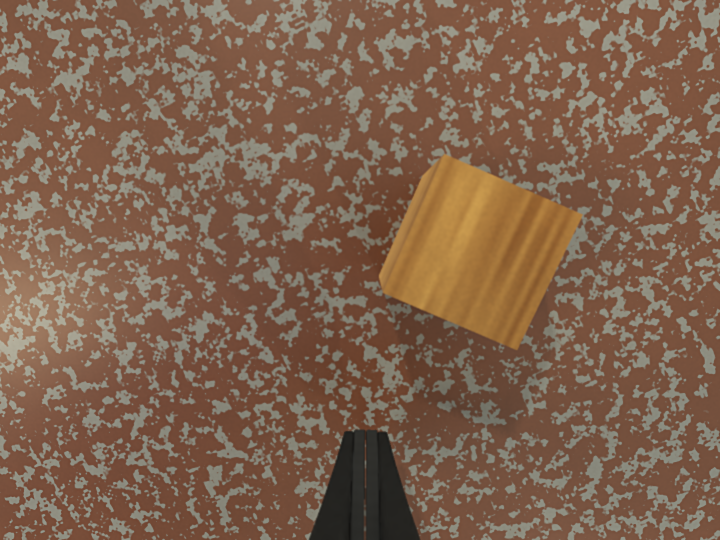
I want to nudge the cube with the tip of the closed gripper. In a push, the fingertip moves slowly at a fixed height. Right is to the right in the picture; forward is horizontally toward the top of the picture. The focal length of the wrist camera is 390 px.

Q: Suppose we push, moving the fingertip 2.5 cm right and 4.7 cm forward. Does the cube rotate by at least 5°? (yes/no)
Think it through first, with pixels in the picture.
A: The push goes from (365, 457) to (487, 247).
In the picture, it goes mostly up.
The center of mass is at (463, 250).
The push's line passes right of the center of mass.
Pushing up, right of the center of mass, turns it counterclockwise.
Answer: yes
